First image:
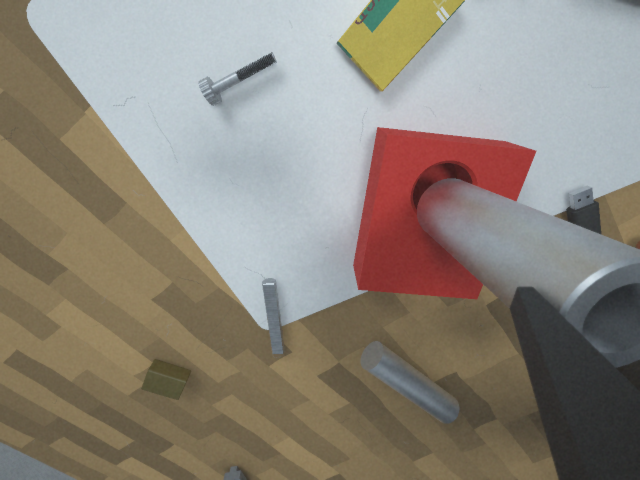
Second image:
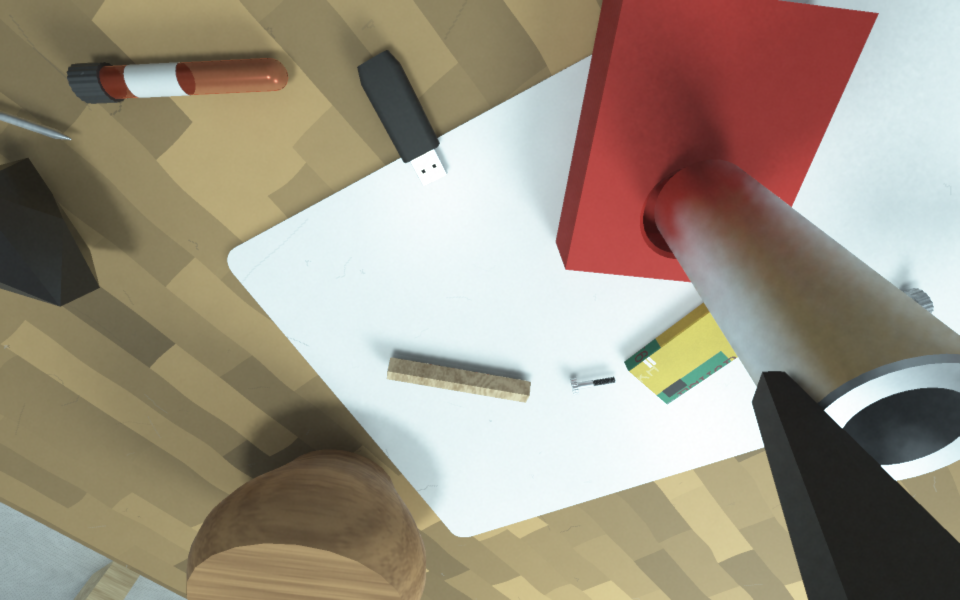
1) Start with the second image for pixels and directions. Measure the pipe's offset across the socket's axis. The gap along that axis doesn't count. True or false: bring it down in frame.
True
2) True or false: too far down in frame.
False
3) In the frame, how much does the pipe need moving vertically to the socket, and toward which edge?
6.0 mm, toward the bottom edge
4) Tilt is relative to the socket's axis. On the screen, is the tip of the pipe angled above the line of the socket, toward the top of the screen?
Yes
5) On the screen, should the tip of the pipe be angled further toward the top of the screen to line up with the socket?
No
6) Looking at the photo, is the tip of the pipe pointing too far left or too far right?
It's pointing too far right.
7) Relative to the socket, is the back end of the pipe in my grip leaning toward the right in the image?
No
